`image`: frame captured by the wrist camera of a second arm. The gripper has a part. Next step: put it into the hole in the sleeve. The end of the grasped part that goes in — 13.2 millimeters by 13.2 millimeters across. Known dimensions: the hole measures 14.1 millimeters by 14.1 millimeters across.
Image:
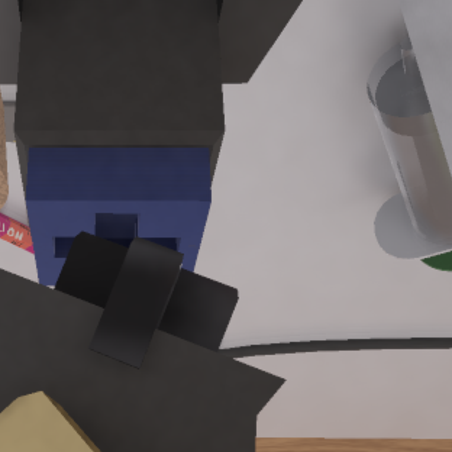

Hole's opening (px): (115, 248)
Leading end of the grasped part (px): (158, 264)
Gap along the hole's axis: 14.0 mm
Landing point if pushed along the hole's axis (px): (155, 120)
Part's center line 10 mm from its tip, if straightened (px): (160, 385)

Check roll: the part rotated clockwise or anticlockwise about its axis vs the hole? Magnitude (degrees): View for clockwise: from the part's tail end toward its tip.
0 deg

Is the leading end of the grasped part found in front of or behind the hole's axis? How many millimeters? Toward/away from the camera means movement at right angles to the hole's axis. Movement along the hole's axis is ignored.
In front, 21.2 mm

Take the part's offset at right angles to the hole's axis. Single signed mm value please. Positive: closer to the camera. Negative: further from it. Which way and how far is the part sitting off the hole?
21.2

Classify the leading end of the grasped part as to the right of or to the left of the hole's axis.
Right

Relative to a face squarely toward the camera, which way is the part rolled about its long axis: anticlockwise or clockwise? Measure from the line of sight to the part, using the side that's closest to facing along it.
Anticlockwise

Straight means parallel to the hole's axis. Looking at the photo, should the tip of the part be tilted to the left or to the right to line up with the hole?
To the left.

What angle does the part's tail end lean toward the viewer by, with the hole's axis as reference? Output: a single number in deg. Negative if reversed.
-17
